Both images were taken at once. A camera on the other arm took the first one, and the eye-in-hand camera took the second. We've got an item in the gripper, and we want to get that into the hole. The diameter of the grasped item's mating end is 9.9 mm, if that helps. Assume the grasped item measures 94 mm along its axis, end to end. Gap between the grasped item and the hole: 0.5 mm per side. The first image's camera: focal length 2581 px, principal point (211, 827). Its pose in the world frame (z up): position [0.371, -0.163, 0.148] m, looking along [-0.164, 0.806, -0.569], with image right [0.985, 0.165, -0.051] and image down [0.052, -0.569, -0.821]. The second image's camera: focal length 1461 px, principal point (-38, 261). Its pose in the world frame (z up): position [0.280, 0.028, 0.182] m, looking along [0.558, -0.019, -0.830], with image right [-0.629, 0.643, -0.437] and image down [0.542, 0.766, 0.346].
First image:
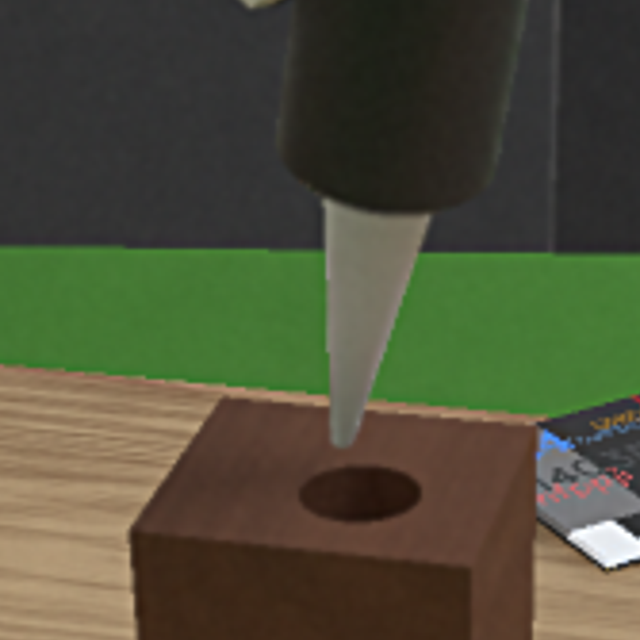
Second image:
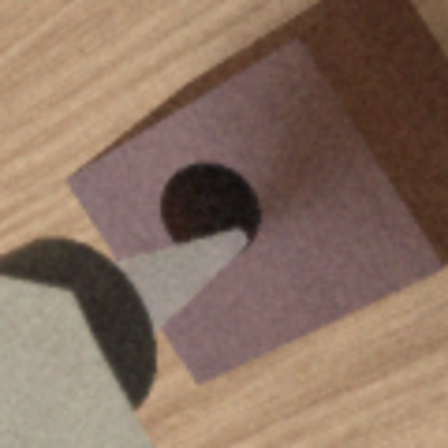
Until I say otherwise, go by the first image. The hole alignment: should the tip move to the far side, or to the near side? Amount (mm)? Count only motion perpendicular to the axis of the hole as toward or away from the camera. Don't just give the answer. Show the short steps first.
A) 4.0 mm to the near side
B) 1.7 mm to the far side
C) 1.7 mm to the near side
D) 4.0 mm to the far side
The first image: tip at (342, 440), hole at (360, 493)
The second image: tip at (238, 239), hole at (209, 211)
Let g be the gap along the axis, d the offset away from the first image's camera, and s the offset to the right in the first image
s ≈ -1.5 mm
In the first image it looks 4.6 mm out along the axis: 0.89 g + 0.46 d = 4.6
In the second image it looks 4.0 mm across the axis (right is positive): 1.0 d - 0.01 s = 4.0
Solving: g = 3.1 mm, d = 4.0 mm
So: A
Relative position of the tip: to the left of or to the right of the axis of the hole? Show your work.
Tip at (342, 440), hole at (360, 493)
Gap along the axis ≈ 3.2 mm
Pushed straight in, it lands at (342, 473)
Its miss has a component of 17.0 px left
Scale that way ≈ 11.41 px/mm
Offset = 17.0 / 11.41 = 1.5 mm
So: left
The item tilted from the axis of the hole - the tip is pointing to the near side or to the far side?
far side
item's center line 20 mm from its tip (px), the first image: (371, 246)
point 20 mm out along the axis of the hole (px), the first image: (355, 277)
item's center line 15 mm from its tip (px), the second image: (158, 284)
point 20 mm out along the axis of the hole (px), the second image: (145, 280)
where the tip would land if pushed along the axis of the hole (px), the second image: (247, 228)
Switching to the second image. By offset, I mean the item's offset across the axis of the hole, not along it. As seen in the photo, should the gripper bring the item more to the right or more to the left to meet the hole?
It should bring it more to the left.
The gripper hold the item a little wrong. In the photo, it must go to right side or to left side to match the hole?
Left side
